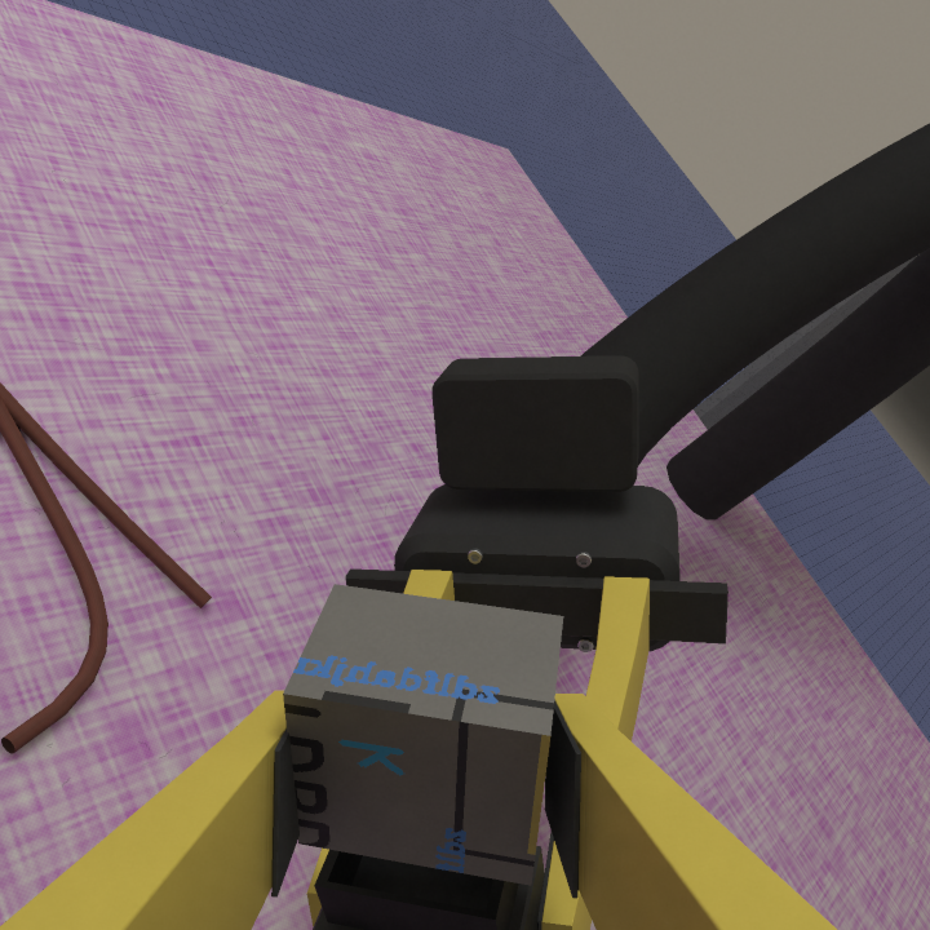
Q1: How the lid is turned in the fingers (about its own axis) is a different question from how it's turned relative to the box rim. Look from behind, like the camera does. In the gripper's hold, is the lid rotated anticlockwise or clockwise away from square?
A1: It's rotated clockwise by 11 degrees.
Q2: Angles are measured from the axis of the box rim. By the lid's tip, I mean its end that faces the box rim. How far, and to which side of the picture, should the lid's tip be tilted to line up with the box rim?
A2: 9° to the right
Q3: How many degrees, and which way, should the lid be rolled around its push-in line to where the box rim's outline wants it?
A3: 5° clockwise.
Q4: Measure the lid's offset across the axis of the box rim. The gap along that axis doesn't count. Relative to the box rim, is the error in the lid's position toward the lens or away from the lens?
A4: Toward the lens
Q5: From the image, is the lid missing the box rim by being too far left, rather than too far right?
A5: No
